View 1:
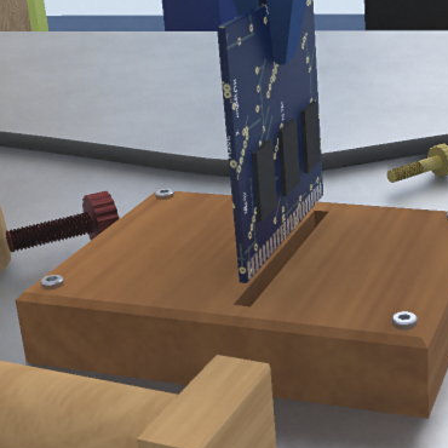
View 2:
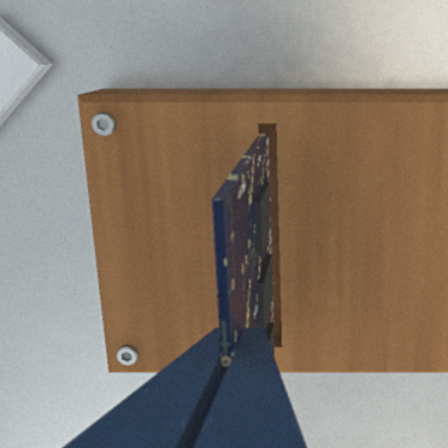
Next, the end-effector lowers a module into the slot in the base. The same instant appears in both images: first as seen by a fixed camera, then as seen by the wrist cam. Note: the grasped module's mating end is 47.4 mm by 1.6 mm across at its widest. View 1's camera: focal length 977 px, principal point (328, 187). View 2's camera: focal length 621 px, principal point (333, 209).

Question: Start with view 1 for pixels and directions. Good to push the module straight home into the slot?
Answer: Yes. It's lined up and straight, so guide it straight in.
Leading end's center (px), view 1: (285, 235)
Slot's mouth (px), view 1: (285, 253)
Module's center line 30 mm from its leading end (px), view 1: (276, 99)
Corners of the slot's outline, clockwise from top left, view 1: (314, 210), (329, 211), (250, 306), (232, 304)
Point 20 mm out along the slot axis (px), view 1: (279, 165)
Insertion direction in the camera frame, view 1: [0.05, 0.93, 0.35]
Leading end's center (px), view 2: (267, 248)
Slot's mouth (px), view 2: (270, 241)
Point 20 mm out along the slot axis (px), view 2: (259, 277)
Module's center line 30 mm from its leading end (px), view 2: (248, 313)
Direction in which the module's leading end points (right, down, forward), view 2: [0.00, -0.28, 0.96]
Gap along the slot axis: 4 mm
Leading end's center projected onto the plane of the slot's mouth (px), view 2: (269, 242)
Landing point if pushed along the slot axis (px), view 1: (286, 253)
